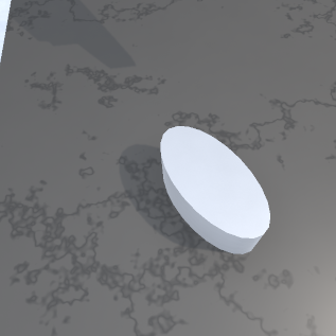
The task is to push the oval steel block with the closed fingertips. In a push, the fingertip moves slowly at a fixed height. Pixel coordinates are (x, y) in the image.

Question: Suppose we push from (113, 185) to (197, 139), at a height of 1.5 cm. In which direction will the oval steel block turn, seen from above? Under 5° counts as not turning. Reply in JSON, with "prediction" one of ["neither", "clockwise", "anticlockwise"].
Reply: {"prediction": "clockwise"}

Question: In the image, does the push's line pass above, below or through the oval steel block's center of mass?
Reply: Above it

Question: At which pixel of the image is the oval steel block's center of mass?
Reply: (210, 189)

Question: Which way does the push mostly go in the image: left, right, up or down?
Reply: right
